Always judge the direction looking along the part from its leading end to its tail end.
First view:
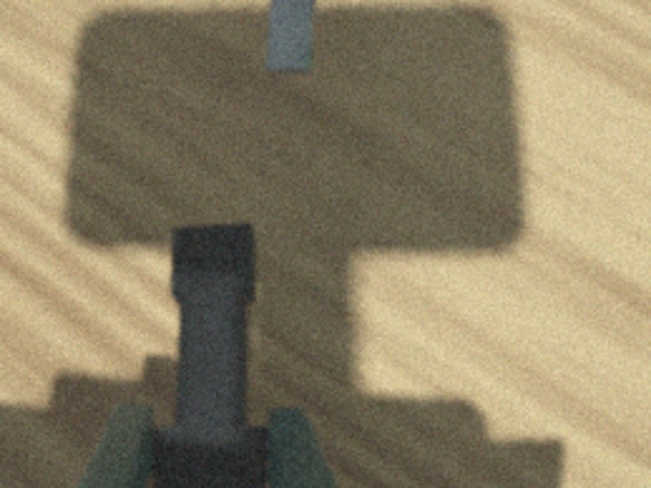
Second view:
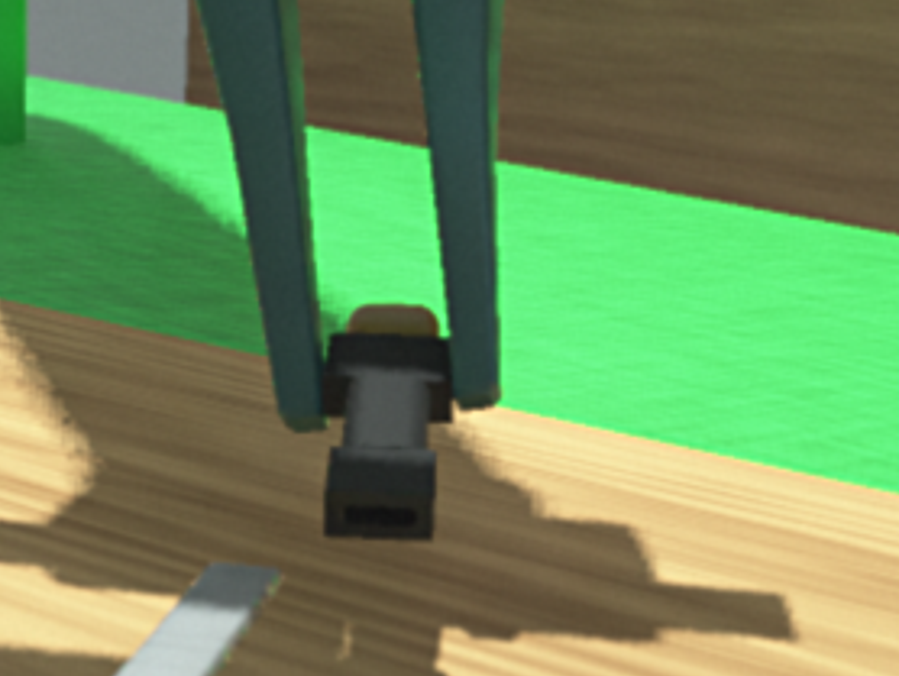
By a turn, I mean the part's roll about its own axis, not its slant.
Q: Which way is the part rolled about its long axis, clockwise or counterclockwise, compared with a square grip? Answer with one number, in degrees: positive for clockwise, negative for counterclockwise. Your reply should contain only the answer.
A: 11.0
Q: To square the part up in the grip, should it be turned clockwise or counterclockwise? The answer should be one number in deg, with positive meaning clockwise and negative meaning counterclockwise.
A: -11.0
